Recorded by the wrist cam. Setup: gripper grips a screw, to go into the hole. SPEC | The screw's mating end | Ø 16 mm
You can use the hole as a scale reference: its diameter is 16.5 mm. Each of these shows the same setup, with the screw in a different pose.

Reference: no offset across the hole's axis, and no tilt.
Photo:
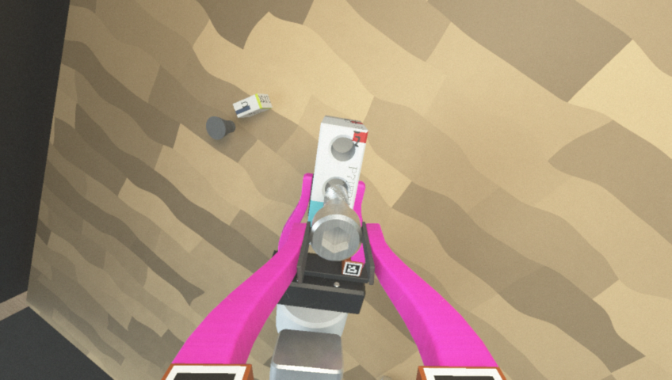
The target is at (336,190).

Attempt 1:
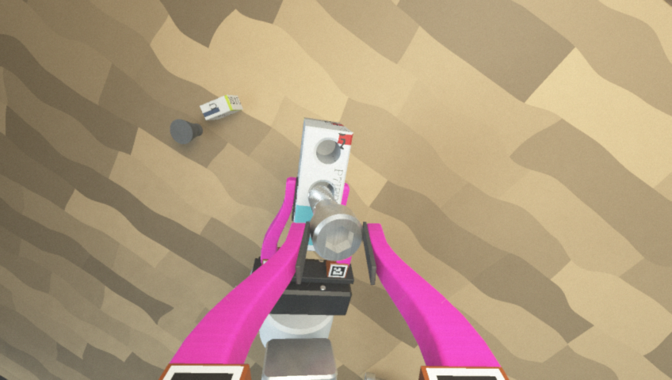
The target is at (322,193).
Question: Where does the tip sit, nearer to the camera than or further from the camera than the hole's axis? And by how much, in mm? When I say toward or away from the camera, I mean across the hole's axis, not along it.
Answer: nearer, 1 mm

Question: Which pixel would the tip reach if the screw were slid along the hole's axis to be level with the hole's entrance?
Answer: (318,192)

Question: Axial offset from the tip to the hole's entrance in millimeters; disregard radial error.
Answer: 7 mm

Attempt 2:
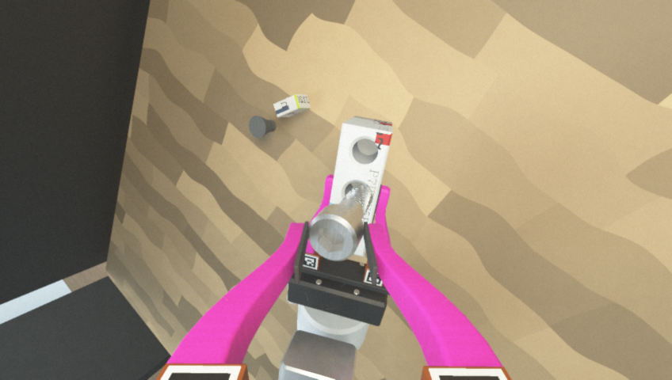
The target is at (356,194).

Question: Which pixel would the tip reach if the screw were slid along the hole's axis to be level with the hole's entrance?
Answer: (361,194)

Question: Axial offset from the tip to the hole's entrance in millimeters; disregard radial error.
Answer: 2 mm

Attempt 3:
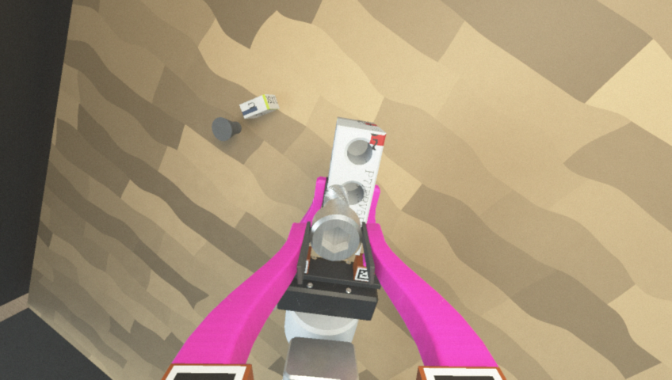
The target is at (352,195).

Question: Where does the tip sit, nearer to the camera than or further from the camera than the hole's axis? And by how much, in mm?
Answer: nearer, 1 mm

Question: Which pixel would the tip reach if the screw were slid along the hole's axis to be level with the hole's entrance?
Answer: (336,194)

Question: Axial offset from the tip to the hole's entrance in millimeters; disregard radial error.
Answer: 2 mm

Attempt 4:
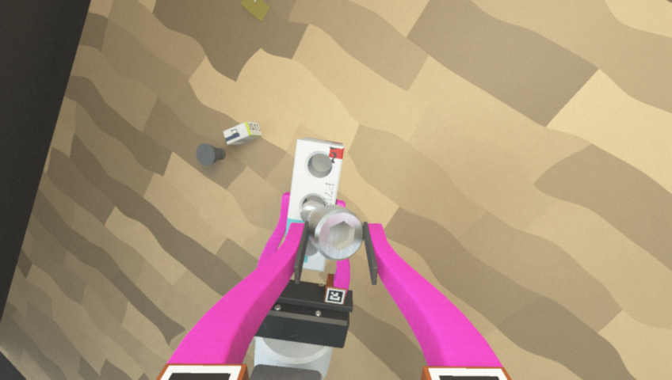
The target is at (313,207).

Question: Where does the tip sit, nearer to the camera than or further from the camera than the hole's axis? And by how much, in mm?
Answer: further, 2 mm

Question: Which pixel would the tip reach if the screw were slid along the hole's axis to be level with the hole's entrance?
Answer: (311,209)

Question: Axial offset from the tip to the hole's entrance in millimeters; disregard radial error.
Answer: 5 mm

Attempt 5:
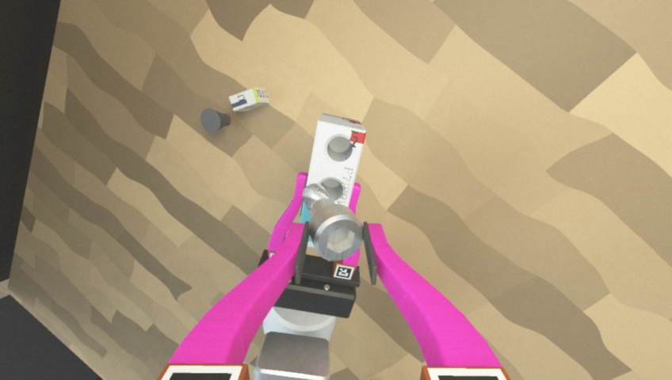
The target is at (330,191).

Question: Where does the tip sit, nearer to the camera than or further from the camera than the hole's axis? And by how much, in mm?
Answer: further, 2 mm

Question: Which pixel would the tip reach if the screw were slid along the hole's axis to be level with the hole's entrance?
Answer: (314,191)

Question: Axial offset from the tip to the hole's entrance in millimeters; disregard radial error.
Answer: 5 mm
